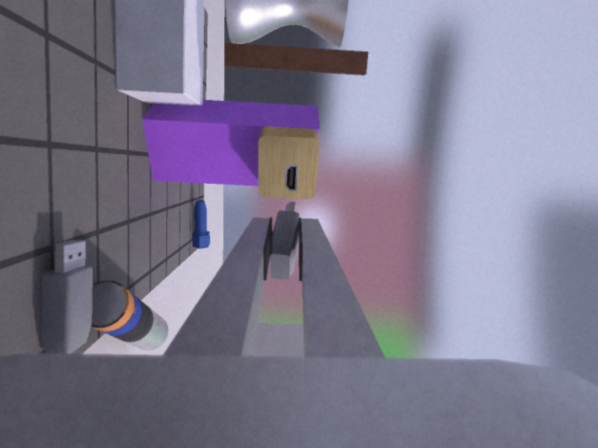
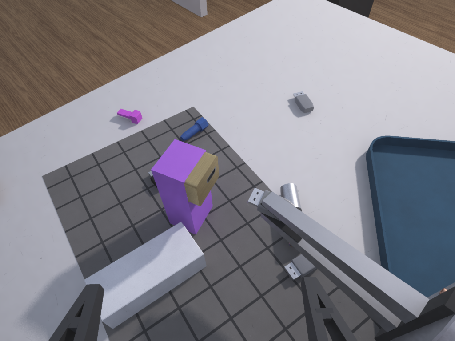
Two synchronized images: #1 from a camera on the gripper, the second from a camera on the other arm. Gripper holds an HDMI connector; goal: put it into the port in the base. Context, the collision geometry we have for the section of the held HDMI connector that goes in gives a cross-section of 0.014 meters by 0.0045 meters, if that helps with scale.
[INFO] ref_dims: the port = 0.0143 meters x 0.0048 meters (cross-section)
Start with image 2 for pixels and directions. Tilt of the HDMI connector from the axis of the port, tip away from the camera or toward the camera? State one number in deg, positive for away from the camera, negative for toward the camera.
-5
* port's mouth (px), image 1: [291, 178]
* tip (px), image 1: [290, 213]
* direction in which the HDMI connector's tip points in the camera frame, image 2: [-0.90, -0.39, 0.19]
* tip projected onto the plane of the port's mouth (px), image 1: [291, 170]
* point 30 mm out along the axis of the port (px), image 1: [290, 210]
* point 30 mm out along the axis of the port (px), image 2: [243, 187]
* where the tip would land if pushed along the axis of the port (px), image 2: [208, 179]
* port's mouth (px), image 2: [211, 175]

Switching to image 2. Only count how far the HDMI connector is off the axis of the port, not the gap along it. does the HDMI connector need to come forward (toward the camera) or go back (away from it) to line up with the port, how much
back, 2.5 mm

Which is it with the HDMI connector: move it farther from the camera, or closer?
Move it farther from the camera, 2.5 mm.

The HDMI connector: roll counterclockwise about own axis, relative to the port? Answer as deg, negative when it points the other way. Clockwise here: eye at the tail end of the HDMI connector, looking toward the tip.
2

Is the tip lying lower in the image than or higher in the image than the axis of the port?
lower

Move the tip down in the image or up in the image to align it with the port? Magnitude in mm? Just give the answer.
up, 3.8 mm
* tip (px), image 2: [250, 195]
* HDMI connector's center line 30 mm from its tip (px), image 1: [281, 257]
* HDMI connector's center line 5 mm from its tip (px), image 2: [256, 198]
